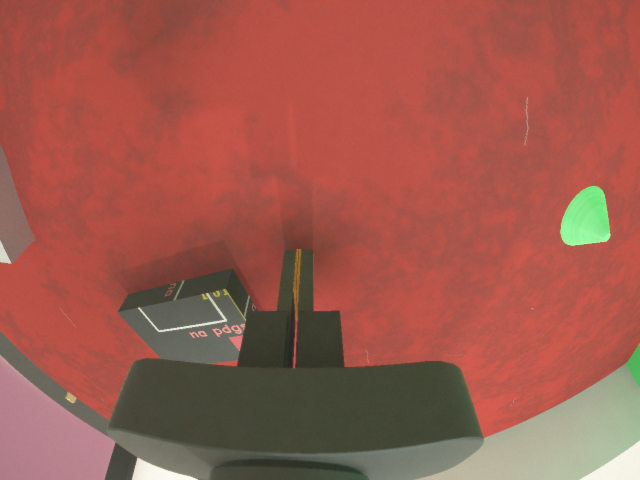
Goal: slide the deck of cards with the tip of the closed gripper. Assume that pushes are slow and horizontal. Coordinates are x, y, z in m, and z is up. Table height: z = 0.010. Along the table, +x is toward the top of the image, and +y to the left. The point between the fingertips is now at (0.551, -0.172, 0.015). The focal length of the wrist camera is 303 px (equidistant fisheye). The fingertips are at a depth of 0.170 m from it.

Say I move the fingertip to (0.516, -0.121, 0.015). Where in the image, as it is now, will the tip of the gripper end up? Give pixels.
(224, 305)

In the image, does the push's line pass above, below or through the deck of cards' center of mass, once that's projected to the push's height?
Through it

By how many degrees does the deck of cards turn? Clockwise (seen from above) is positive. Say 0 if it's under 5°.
0
